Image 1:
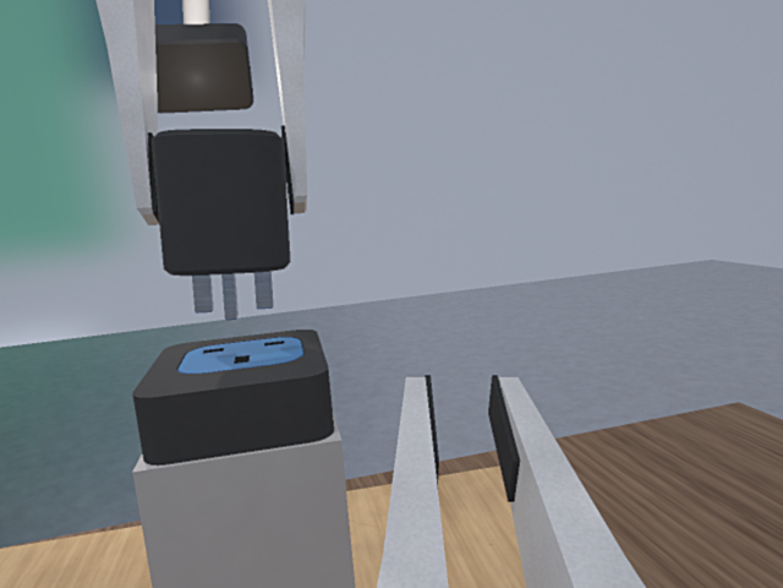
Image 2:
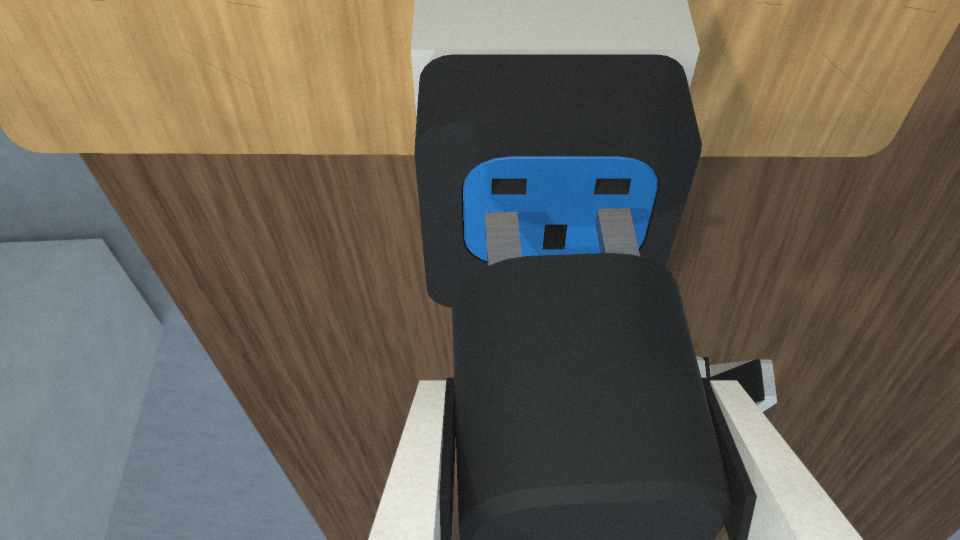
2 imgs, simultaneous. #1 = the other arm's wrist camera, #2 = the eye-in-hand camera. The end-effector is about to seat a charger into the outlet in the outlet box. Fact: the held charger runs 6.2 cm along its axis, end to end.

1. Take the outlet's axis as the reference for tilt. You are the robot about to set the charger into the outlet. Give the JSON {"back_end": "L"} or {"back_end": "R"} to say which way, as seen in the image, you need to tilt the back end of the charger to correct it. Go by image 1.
{"back_end": "L"}

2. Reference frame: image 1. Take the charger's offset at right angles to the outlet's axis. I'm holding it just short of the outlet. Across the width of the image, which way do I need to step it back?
To the right.

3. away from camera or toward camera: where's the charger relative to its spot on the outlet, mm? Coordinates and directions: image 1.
away from camera, 5.9 mm

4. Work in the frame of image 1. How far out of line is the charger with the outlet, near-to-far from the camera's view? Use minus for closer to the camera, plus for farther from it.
+5.9 mm

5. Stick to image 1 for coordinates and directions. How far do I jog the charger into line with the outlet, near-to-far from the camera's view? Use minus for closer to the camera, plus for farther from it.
-5.9 mm
